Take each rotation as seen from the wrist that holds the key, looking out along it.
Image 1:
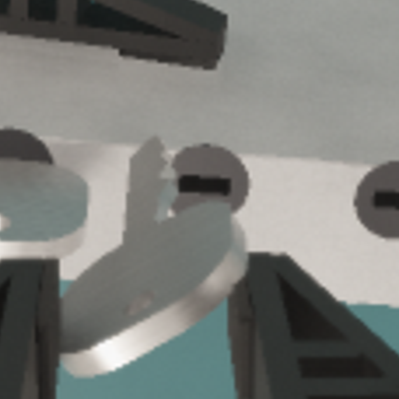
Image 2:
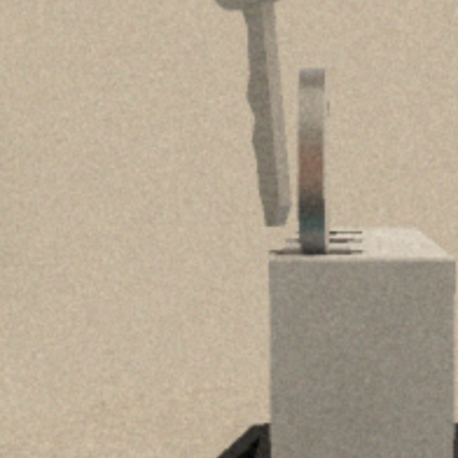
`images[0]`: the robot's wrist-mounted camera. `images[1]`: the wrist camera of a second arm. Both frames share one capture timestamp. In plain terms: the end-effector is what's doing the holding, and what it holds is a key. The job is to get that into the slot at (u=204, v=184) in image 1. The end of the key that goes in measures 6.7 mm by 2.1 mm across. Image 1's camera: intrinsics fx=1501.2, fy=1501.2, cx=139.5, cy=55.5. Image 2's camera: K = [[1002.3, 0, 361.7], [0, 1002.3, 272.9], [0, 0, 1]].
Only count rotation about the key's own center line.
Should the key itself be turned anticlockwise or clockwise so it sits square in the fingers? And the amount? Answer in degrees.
clockwise, 31°
